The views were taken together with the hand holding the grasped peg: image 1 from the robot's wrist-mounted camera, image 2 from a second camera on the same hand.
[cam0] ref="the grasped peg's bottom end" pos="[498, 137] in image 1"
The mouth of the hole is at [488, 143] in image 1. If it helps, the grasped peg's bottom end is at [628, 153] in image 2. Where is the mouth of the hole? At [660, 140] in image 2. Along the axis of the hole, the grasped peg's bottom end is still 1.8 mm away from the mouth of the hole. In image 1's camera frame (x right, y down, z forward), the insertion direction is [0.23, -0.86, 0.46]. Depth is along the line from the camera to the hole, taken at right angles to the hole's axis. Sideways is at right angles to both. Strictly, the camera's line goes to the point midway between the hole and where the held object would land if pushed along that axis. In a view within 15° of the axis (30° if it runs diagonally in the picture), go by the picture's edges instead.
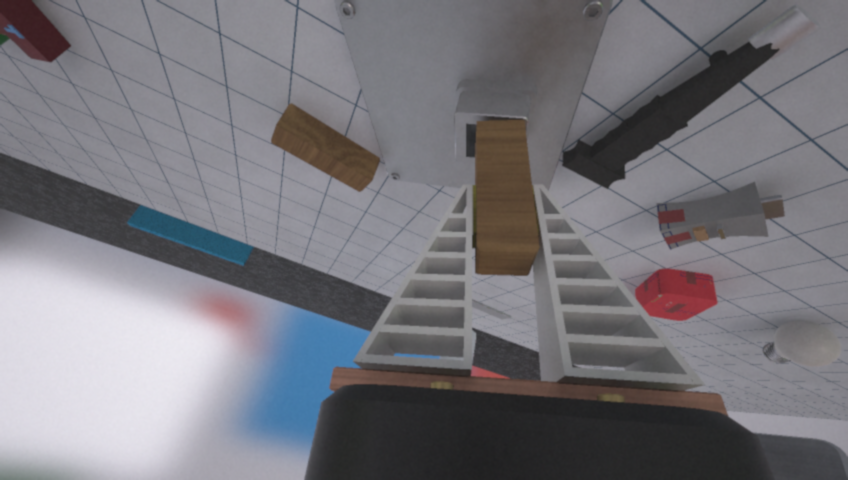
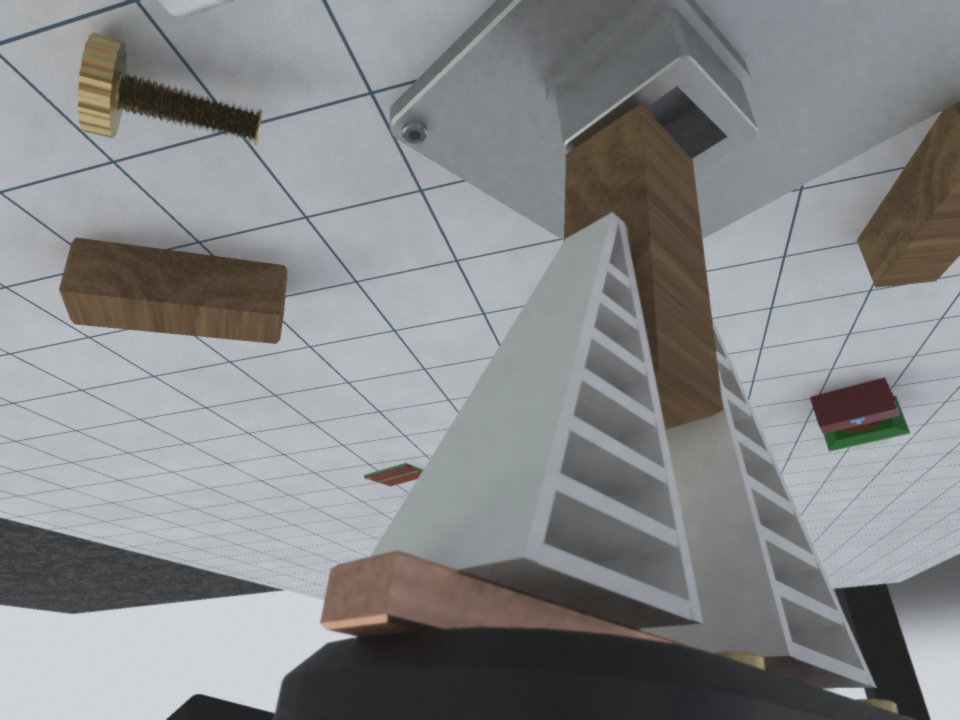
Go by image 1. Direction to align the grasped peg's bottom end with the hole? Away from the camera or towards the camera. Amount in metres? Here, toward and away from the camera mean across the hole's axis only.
away, 0.006 m
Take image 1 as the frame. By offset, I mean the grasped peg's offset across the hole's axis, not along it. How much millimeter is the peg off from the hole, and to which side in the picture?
4 mm to the right
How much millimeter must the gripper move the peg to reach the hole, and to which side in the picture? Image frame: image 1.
4 mm to the left
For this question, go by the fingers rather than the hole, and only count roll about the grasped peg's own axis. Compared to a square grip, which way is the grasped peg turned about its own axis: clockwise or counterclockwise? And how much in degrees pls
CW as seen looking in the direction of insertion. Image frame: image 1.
0.0°
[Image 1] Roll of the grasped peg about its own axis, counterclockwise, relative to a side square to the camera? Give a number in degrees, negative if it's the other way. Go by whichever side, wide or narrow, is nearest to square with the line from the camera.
-7.3
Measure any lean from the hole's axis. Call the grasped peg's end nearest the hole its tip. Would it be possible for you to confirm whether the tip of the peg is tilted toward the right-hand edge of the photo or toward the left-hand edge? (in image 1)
It is tilted toward the left-hand edge.
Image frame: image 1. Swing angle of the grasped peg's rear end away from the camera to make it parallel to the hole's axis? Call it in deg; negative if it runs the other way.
3.2
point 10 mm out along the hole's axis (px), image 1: [485, 160]
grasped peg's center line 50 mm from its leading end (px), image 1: [503, 238]
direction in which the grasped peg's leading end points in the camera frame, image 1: [0.08, -0.85, 0.52]
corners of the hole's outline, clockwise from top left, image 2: [594, 145], [677, 85], [727, 136], [647, 187]
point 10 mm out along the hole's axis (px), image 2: [670, 177]
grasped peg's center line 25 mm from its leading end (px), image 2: [633, 245]
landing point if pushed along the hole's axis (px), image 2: [627, 147]
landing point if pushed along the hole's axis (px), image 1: [498, 133]
